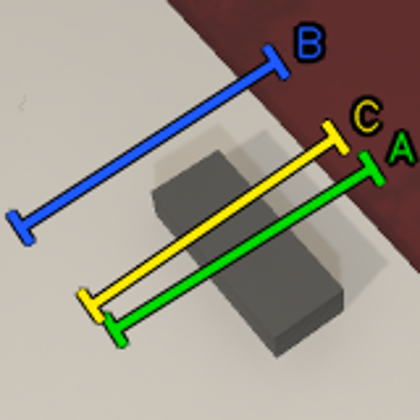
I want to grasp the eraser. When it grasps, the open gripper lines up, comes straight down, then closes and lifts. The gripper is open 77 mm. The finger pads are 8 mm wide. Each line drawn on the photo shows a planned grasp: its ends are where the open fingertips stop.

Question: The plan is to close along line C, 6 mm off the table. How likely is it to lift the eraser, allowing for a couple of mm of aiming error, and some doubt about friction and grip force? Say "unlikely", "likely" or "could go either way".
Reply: likely
